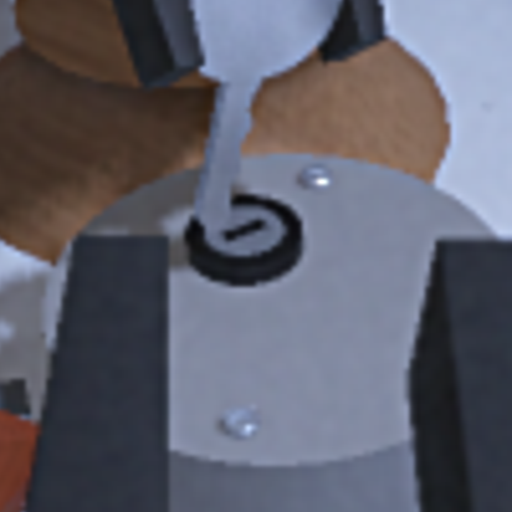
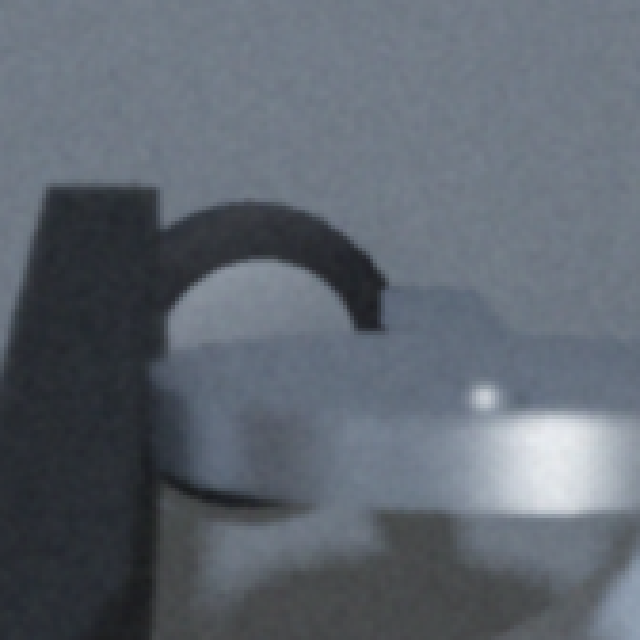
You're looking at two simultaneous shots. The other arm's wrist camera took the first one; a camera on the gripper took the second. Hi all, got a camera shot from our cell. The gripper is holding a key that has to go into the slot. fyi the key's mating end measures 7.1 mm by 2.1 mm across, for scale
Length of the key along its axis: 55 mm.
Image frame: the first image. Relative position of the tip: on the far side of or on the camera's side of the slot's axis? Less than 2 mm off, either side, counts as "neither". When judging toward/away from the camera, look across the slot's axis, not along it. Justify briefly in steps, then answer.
The first image: tip at (212, 227), slot at (243, 230)
The second image: tip at (412, 302), slot at (258, 361)
Let g be the gap along the axis, d the offset away from the first image's camera, and s the offset to the right in the first image
s ≈ -5.0 mm
In the first image it looks 0.7 mm out along the axis: 0.79 g + 0.61 d + 0.01 s = 0.7
In the second image it looks 9.6 mm across the axis (right is positive): -0.9 d - 0.44 s = 9.6
Solving: g = 7.3 mm, d = -8.2 mm
Final answer: Camera's side
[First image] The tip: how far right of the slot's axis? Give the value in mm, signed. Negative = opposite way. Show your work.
Tip at (212, 227), slot at (243, 230)
Gap along the axis ≈ 7.4 mm
Pushed straight in, it lands at (215, 263)
Its miss has a component of 30.7 px left
Scale that way ≈ 6.14 px/mm
Offset = 30.7 / 6.14 = 5.0 mm
Final answer: -5.0
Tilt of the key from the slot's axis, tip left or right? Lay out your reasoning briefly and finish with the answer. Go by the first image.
Tip at (212, 227)
30 mm back along its center line: (246, 70)
If it were straight, that would be at (202, 68)
The difference has a component of 44.2 px right
At about 6.73 px/mm, that's 44.2 / 6.73 = 6.6 mm
Its rear end leans asin(6.6 / 30) = 13° that way, so its tip points left
Final answer: Left
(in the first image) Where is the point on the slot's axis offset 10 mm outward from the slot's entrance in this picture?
(241, 181)
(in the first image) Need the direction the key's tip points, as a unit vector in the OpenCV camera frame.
[-0.18, 0.79, 0.59]
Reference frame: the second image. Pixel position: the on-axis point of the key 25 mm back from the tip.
(443, 353)
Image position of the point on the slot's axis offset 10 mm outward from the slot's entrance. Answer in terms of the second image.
(288, 400)
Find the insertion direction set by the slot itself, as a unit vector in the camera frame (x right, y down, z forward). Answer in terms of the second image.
[-0.25, -0.13, 0.96]
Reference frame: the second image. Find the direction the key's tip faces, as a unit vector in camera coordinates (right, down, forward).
[-0.06, -0.03, 1.00]
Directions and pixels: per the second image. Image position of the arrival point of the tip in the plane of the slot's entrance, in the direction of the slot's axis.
(384, 279)
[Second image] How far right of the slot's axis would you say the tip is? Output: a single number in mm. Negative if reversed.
+8.3
